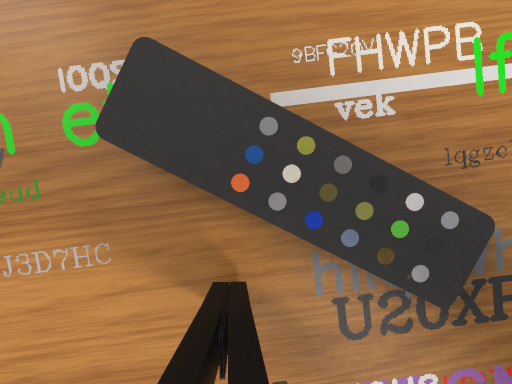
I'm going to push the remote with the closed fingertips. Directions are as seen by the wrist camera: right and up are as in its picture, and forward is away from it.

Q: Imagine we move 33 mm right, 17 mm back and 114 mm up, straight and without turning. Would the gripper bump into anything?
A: Yes.

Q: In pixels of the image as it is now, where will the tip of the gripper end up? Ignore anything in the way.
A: (313, 7)

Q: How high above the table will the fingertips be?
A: 17 mm
